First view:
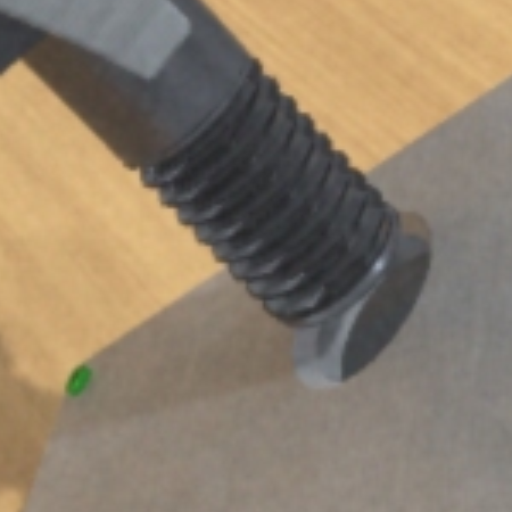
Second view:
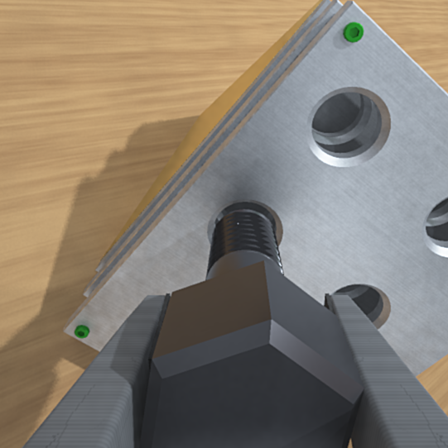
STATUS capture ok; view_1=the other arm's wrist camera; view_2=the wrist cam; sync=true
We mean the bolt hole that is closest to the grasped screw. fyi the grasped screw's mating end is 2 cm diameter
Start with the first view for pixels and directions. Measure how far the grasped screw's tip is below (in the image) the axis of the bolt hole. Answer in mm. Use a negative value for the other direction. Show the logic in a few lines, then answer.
Leading end at [339, 268], bolt hole at [360, 297]
Gap along the axis ≈ 4.3 mm
Pushed straight in, it lands at [365, 287]
Its miss has a component of 11.0 px toward the top of the picture
Scale that way ≈ 8.3 px/mm
Offset = 11.0 / 8.3 = 1.3 mm
=> -1.3
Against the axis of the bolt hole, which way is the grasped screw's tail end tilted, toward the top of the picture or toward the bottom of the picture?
Up
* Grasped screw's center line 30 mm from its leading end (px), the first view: [175, 96]
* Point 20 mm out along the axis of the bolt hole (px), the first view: [234, 207]
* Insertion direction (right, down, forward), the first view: [0.77, 0.58, 0.27]
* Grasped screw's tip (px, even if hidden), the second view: [244, 236]
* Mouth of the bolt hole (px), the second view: [245, 232]
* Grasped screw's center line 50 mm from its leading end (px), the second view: [247, 350]
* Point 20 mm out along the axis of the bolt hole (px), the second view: [244, 273]
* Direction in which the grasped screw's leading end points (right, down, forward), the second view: [-0.02, -0.21, 0.98]
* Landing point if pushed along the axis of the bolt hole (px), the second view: [244, 229]
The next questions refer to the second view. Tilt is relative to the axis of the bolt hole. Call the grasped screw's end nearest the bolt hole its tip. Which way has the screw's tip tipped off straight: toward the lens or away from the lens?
Away from the lens, by 10°.
